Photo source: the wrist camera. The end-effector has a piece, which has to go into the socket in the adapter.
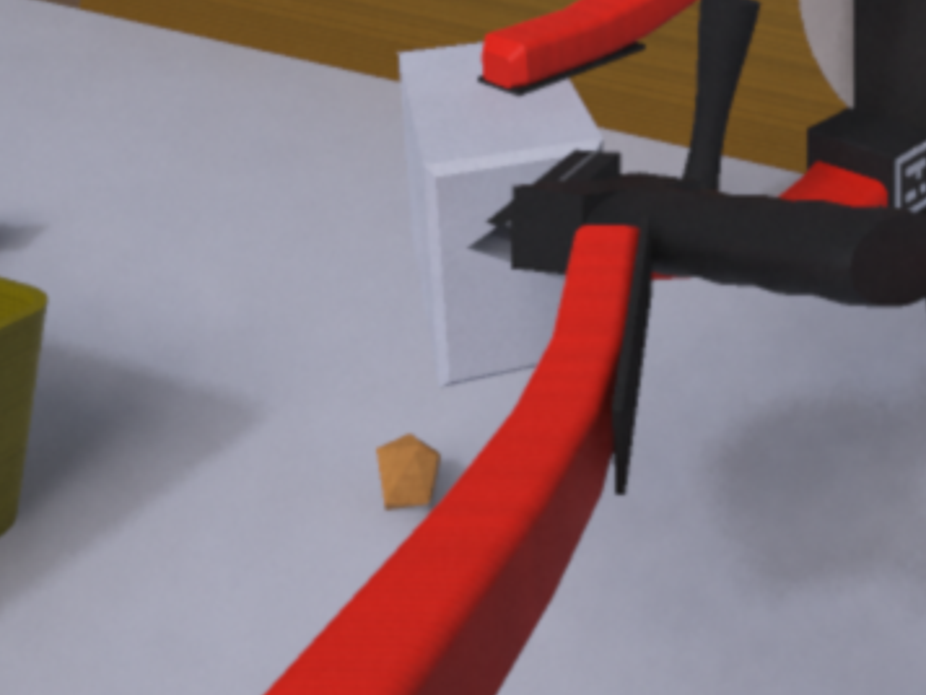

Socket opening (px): [535, 235]
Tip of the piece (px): [543, 213]
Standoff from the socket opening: 10 mm
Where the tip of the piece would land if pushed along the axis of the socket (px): [531, 184]
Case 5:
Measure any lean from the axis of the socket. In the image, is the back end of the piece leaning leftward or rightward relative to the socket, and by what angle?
Rightward, 29.7°
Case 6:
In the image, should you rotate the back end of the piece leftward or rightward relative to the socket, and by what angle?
Leftward, 29.7°
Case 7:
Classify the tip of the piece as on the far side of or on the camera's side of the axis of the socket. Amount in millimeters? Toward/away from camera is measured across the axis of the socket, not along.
8 mm to the camera's side
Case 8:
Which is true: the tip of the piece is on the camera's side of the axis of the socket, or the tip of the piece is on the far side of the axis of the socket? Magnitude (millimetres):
8 mm to the camera's side
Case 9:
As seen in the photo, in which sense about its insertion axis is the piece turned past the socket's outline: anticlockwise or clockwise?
clockwise
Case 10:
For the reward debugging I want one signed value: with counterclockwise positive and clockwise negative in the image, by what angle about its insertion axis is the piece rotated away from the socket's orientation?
-10.4°
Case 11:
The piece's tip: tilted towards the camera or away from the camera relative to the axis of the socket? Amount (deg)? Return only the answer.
6.5 degrees away
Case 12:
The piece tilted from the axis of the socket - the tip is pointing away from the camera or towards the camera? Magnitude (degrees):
6.5 degrees away
